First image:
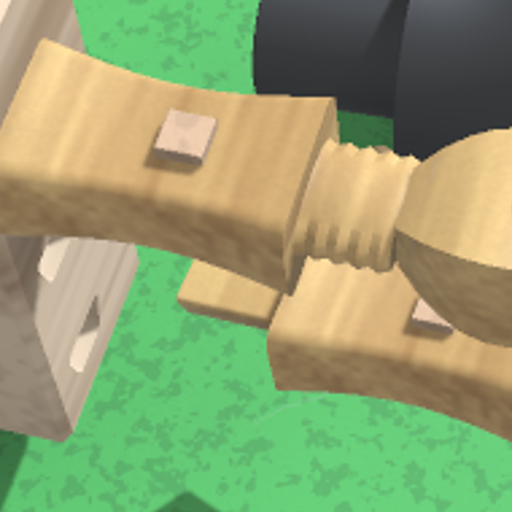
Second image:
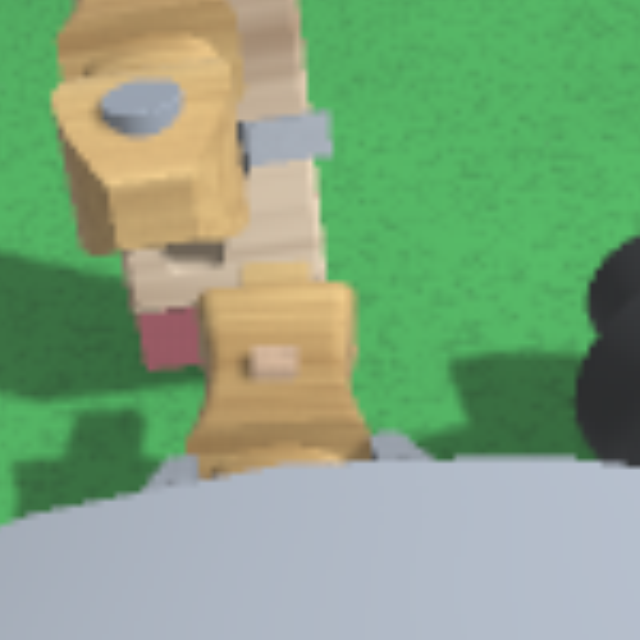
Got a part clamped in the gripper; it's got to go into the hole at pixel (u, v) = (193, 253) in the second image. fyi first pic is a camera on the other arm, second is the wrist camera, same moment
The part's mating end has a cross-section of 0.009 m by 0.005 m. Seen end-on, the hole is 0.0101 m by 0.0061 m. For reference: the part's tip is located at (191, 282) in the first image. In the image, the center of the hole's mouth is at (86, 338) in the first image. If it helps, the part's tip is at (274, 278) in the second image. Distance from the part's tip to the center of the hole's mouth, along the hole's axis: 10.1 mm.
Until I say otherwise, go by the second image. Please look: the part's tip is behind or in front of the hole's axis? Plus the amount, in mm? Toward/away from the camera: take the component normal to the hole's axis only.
in front, 1 mm

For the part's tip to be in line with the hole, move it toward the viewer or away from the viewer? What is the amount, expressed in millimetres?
away, 1 mm

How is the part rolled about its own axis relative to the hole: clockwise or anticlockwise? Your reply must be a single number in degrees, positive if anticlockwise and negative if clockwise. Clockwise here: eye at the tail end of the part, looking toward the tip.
-3

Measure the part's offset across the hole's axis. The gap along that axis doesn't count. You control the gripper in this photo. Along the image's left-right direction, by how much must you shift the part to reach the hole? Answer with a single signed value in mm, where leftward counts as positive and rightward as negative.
+11 mm

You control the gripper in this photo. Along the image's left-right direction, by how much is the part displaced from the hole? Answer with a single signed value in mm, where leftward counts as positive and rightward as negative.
-11 mm

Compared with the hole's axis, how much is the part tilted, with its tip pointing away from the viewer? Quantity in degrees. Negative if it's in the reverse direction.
4

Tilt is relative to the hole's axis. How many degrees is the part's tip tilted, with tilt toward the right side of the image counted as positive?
3°

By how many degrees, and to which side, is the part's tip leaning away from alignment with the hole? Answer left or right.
3 degrees, right

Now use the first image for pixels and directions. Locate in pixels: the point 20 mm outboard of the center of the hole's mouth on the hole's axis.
(242, 372)

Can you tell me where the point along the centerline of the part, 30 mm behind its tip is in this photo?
(419, 333)

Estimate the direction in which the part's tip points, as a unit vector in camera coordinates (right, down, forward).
[-0.96, -0.21, 0.18]

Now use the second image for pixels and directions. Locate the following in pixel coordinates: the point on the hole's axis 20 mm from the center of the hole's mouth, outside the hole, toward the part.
(197, 331)

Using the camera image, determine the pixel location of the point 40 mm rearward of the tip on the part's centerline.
(279, 442)

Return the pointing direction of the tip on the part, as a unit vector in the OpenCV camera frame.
[0.13, -0.49, 0.86]

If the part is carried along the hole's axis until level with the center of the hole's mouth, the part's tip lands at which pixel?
(269, 241)

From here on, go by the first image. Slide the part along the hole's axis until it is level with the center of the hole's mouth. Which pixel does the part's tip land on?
(114, 265)
